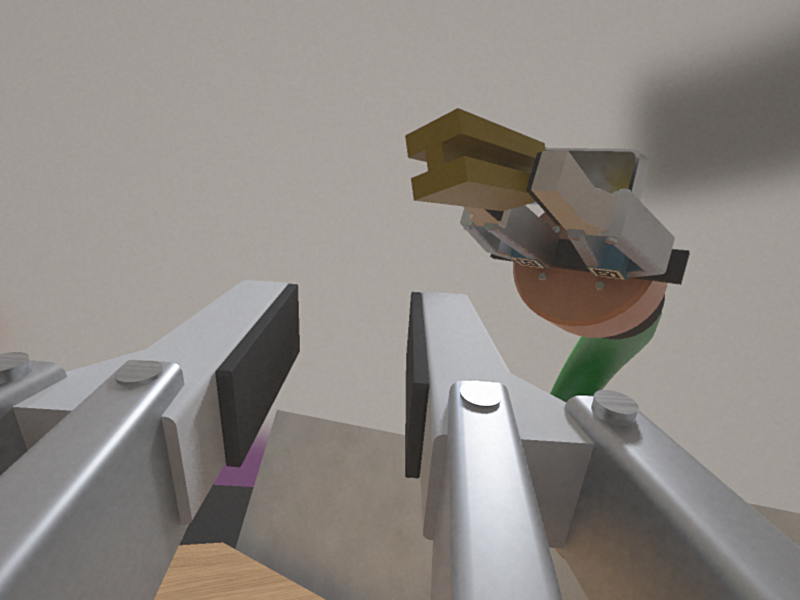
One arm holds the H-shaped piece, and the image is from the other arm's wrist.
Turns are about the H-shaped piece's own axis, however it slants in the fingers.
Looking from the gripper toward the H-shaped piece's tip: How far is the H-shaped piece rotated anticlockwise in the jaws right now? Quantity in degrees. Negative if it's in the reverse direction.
-16
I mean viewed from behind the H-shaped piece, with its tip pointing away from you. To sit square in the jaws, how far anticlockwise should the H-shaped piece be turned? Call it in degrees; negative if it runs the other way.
+16
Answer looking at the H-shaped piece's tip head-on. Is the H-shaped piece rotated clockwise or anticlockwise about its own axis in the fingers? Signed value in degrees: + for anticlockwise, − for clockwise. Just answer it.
+16
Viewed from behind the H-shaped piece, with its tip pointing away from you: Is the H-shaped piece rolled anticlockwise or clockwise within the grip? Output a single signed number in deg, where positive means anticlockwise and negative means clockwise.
-16
